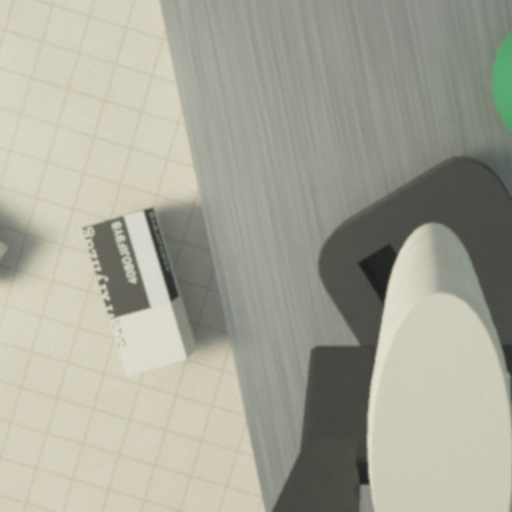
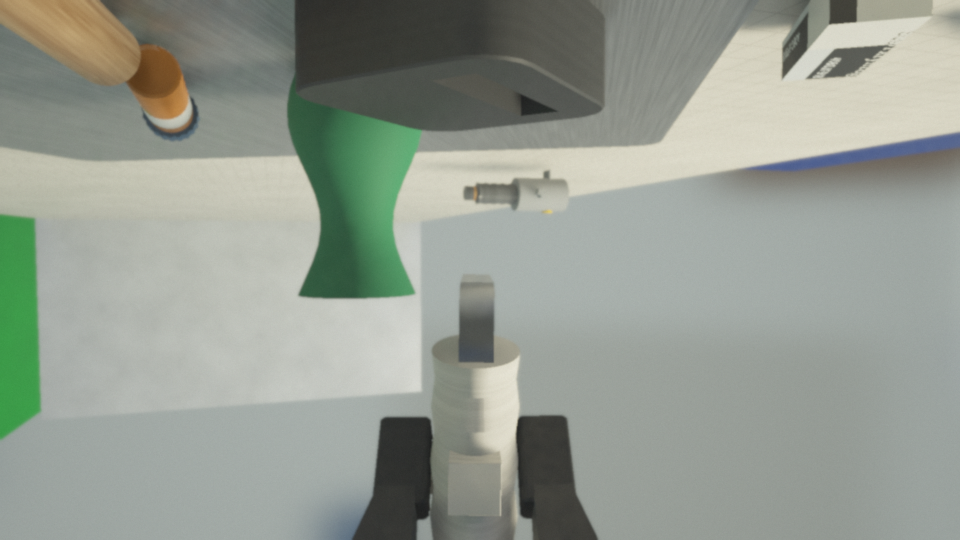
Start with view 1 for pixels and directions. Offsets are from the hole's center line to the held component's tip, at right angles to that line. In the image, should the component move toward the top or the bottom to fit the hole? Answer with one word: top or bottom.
bottom

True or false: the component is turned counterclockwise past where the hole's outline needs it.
False

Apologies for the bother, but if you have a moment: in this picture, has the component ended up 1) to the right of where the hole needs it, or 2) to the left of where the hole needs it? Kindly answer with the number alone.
1
